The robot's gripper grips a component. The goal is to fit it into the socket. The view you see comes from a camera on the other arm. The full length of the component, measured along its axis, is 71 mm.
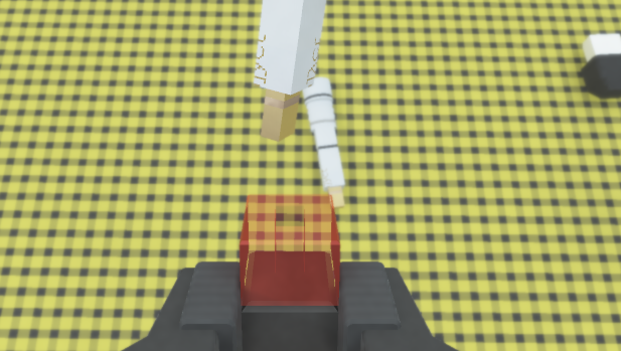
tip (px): [277, 135]
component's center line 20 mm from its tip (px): [290, 34]
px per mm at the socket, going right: 6.0
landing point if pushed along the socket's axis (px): [277, 170]
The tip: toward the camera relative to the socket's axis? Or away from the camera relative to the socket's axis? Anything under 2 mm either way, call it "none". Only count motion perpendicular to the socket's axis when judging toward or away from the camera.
away
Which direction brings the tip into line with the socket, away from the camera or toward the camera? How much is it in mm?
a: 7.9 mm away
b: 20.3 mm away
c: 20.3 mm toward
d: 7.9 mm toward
c
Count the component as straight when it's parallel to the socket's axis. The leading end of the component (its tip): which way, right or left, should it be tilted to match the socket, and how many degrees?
Right, 7°
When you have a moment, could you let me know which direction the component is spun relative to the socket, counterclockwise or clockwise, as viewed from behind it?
Clockwise
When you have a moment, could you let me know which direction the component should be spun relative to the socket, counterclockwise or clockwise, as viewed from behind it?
Counterclockwise
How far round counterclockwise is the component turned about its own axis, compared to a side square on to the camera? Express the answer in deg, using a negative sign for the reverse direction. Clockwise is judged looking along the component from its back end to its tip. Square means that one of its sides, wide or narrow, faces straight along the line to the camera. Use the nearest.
-26
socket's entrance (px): [289, 215]
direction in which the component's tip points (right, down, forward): [-0.13, 0.93, 0.34]
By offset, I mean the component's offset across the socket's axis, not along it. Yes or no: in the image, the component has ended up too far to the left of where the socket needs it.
Yes
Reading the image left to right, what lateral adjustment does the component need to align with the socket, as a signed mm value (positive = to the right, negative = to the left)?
+2.1 mm
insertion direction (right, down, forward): [0.00, 0.95, 0.31]
